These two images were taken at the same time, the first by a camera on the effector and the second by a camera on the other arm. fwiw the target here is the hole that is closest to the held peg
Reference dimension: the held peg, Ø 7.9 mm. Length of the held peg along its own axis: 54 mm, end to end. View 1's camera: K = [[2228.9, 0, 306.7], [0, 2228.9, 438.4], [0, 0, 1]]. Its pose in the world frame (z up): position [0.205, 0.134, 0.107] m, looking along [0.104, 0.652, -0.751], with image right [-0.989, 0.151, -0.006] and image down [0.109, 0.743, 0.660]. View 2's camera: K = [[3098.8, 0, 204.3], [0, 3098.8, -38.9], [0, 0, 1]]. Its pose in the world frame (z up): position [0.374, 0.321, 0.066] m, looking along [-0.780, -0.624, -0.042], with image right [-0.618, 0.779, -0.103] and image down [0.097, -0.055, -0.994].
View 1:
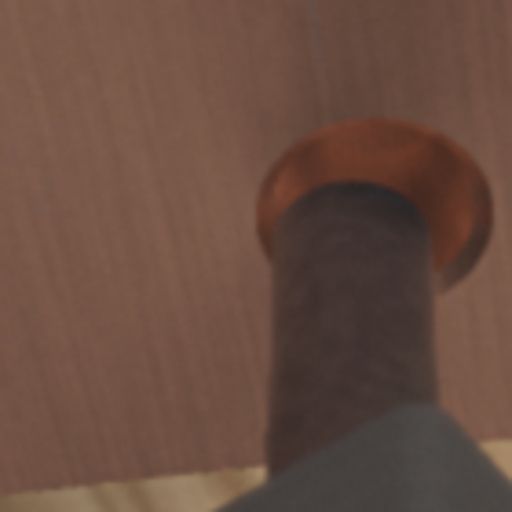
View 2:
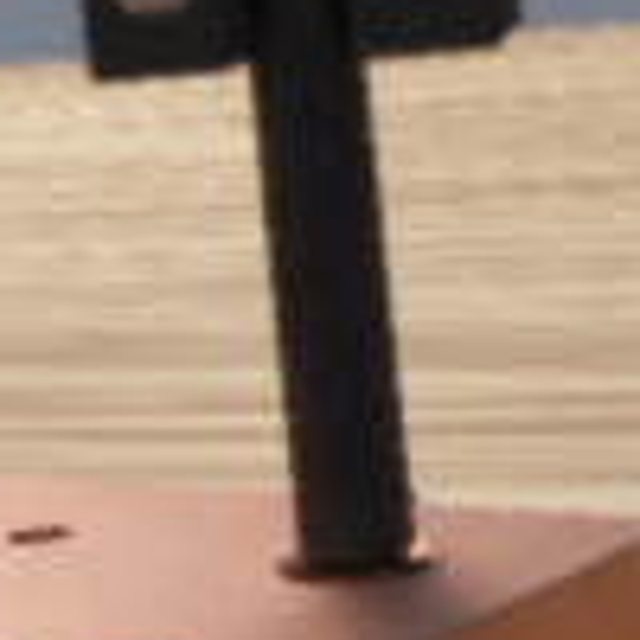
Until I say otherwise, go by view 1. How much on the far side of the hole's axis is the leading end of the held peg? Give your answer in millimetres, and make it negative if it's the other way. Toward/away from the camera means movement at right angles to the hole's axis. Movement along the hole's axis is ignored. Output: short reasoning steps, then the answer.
View 1: tip at x=351, y=233, hole at x=374, y=218
View 2: tip at x=358, y=564, hole at x=362, y=561
Let g be the gap along the axis, d the offset away from view 1's camera, and s the offset to the right in view 1
s ≈ -1.2 mm
In view 1 it looks 0.7 mm out along the axis: 0.58 g + 0.81 d + 0.01 s = 0.7
In view 2 it looks -0.2 mm out along the axis: 0.97 g - 0.16 d + 0.17 s = -0.2
Solving: g = 0.1 mm, d = 0.8 mm
=> 0.8
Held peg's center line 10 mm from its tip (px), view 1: x=353, y=360
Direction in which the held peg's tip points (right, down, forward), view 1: [0.01, -0.66, 0.75]
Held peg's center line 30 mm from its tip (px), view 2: x=312, y=111
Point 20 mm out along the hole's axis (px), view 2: x=331, y=262
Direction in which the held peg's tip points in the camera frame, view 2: [0.10, 0.99, 0.04]
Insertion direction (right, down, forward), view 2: [0.10, 0.99, 0.04]
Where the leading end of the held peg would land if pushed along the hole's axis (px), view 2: x=359, y=566
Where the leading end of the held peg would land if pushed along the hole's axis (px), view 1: x=351, y=231
